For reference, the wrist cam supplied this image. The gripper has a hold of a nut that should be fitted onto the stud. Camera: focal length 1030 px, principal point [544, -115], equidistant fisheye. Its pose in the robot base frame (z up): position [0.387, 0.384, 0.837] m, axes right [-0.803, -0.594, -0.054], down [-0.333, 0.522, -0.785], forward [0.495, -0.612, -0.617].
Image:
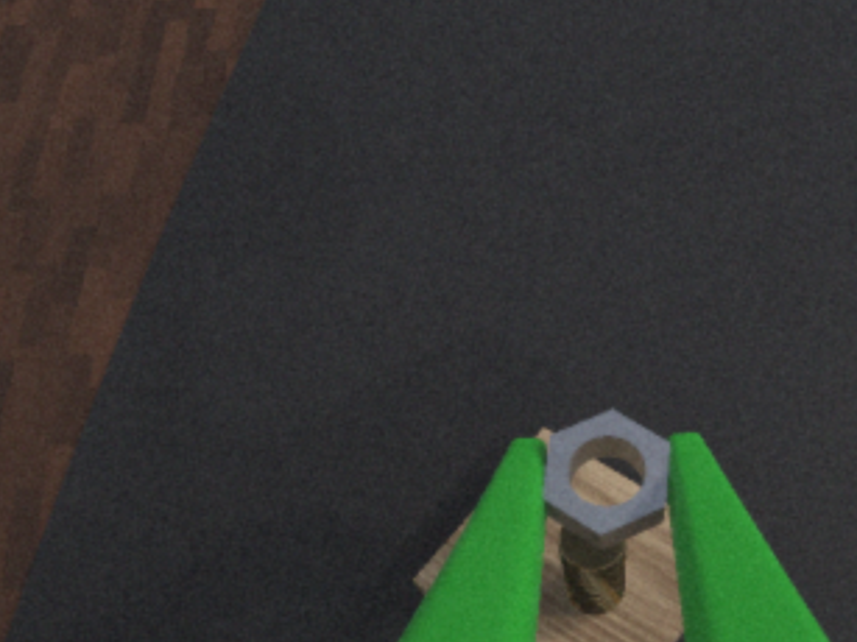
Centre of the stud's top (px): [592, 538]
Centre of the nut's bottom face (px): [607, 489]
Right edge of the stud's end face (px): [626, 537]
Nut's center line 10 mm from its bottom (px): [606, 471]
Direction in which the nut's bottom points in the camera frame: [0.05, 0.79, 0.62]
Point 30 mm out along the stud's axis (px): [589, 486]
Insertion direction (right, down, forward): [0.05, 0.79, 0.62]
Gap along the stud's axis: 0.0078 m
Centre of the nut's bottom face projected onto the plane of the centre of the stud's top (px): [607, 503]
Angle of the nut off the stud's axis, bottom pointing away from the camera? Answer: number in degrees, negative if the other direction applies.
0.0
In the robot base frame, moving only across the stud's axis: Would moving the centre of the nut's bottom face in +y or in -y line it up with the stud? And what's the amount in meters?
+y, 0.0069 m
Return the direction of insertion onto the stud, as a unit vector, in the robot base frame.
[0.00, 0.00, -1.00]
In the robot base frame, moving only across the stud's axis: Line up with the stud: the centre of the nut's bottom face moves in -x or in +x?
-x
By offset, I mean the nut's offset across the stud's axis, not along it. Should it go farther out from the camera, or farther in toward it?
Farther in toward the camera, 6.6 mm.
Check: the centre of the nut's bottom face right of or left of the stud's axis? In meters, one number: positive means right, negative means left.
0.0027
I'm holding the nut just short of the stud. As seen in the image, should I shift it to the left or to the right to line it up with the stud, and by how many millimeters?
To the left, 2.7 mm
